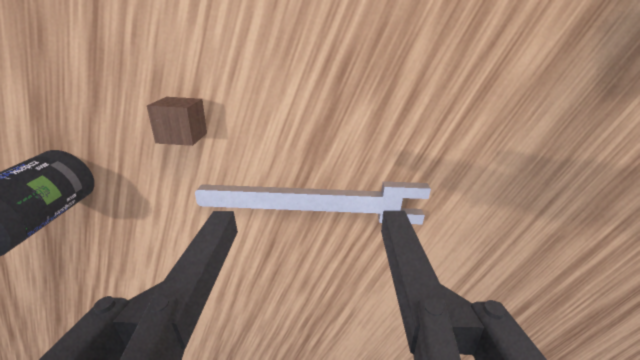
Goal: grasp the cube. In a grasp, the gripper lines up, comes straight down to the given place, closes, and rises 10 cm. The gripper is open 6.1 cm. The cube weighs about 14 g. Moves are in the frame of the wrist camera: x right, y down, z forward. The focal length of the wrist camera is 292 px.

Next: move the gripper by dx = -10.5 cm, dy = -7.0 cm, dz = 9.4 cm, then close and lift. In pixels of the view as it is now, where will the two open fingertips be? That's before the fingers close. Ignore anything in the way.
(131, 110) and (212, 108)

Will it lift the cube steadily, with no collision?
Yes
